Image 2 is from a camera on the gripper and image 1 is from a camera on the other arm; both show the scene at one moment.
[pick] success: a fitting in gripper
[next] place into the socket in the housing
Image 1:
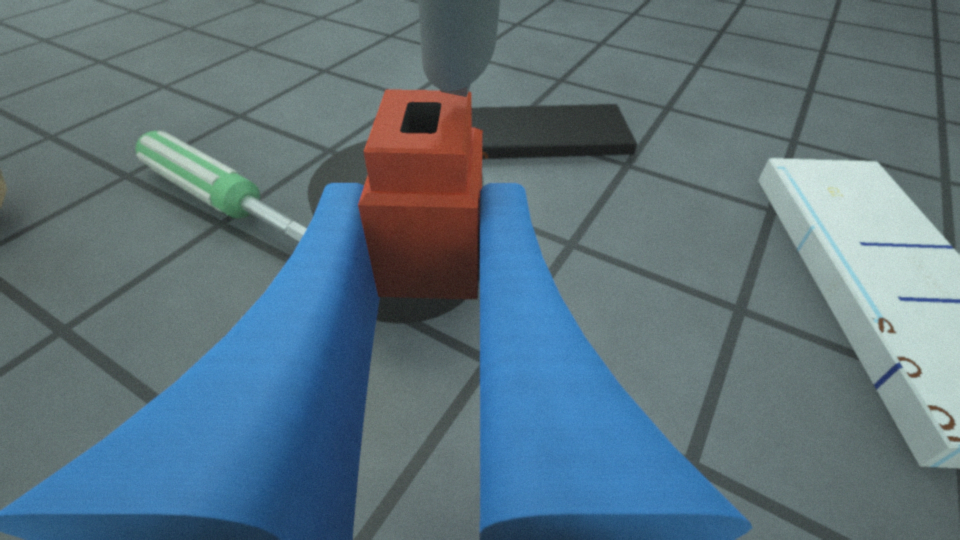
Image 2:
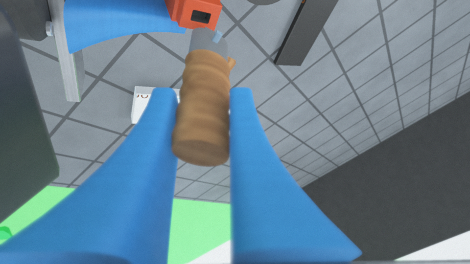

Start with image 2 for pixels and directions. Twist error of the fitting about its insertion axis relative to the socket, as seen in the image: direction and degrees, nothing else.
clockwise 9.5°

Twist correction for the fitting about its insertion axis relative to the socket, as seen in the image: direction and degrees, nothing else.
counterclockwise 9.5°

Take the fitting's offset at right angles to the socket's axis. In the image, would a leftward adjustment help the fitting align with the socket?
Yes

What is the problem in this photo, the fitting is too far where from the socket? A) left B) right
B

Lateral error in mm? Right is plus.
0.7 mm

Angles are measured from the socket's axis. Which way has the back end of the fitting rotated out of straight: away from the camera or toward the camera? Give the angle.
Toward the camera, 9.4°

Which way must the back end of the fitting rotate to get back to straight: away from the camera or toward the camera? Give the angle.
Away from the camera, 9.4°

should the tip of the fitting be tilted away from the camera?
no

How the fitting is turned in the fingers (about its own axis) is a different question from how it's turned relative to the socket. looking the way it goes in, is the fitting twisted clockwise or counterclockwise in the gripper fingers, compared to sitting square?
clockwise

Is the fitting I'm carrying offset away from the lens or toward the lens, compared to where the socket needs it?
It's offset away from the lens.

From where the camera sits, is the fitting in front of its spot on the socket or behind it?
behind

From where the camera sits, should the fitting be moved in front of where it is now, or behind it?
in front

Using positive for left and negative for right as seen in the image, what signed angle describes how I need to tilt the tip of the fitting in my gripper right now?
15.8°

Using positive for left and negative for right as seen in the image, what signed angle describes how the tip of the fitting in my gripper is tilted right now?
-15.8°
